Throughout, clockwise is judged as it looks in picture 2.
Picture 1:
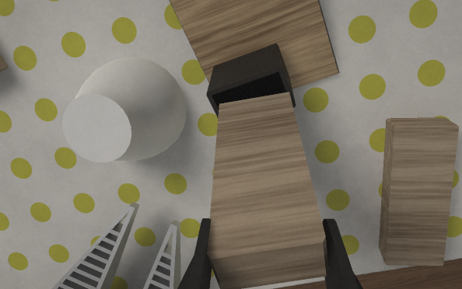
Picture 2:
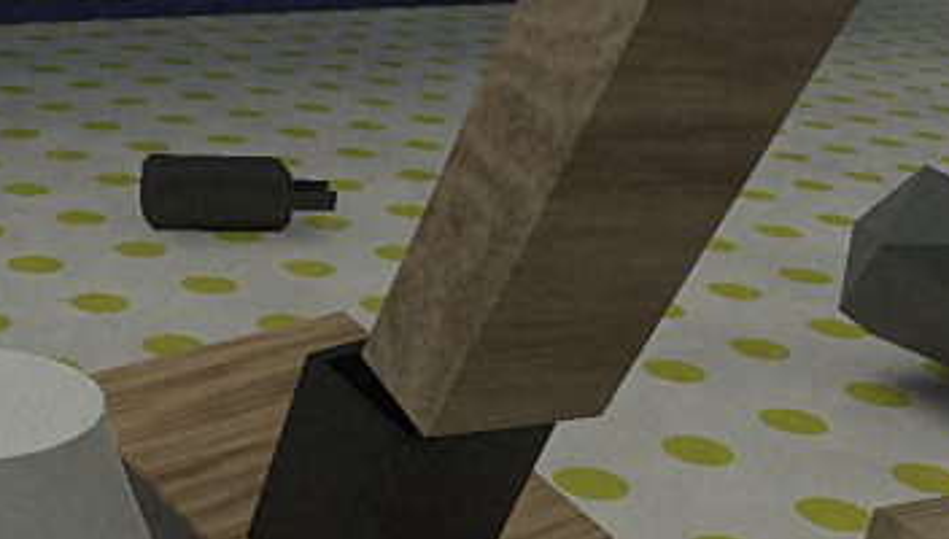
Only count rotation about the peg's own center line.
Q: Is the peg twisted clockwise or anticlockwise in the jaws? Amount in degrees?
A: anticlockwise, 11°

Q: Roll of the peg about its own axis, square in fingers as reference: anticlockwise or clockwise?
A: anticlockwise
